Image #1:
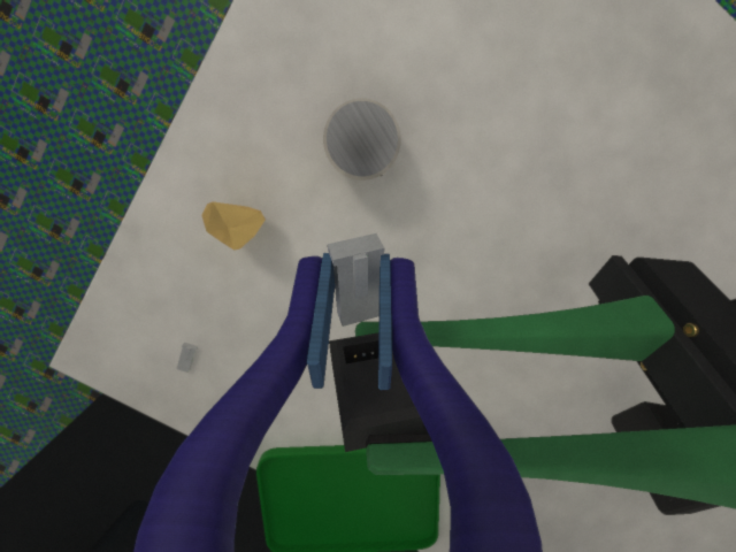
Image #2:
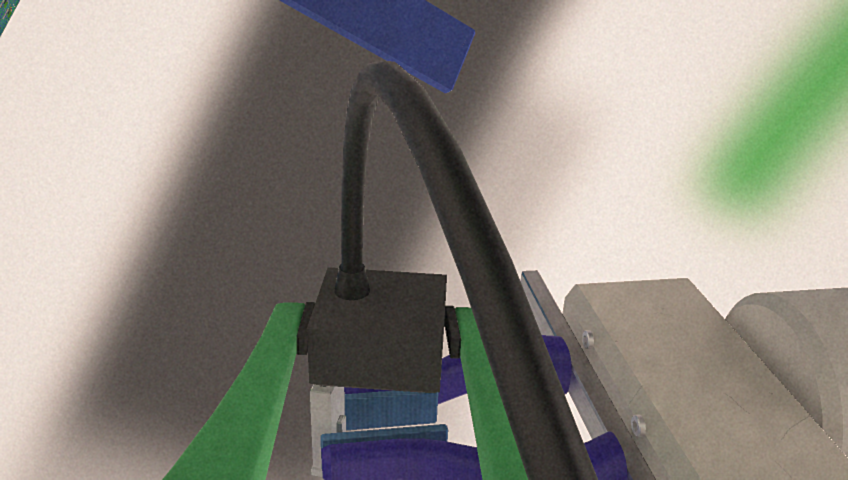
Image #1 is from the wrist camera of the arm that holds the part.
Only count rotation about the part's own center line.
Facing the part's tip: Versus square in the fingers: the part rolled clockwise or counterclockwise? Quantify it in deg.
20 deg clockwise
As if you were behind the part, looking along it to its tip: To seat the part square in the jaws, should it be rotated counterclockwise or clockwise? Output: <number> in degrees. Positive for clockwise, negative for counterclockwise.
20
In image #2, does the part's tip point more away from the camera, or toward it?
Toward
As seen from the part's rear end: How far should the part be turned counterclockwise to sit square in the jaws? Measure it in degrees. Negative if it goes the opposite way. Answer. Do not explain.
-20
